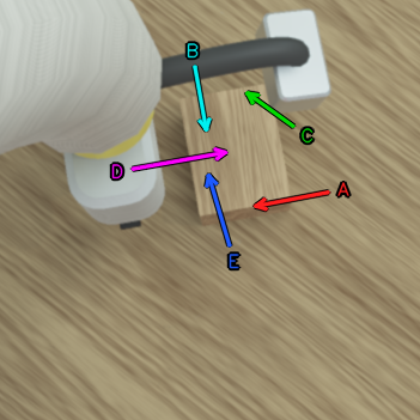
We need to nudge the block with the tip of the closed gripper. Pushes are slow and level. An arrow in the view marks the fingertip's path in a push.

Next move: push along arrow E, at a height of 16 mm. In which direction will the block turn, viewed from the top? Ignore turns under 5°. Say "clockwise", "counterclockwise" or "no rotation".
clockwise
